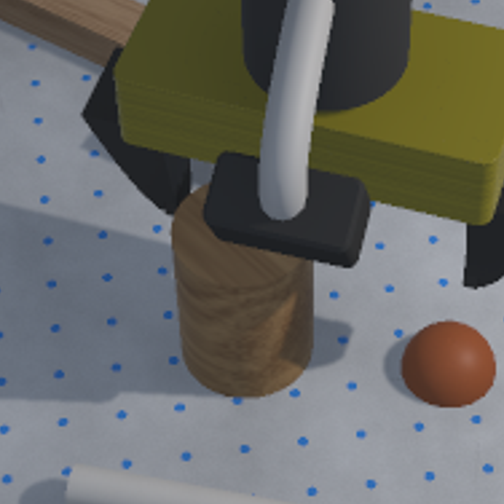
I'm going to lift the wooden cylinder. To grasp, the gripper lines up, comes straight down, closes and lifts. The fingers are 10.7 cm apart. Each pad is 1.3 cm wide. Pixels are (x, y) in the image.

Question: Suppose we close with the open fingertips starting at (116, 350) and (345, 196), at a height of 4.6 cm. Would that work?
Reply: Yes
